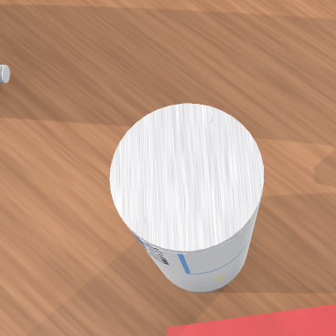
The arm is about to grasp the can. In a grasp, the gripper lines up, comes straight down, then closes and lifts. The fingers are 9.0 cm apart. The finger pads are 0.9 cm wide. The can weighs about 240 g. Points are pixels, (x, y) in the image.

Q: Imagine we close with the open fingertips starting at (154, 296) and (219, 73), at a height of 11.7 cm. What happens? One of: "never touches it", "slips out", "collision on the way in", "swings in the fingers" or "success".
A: success
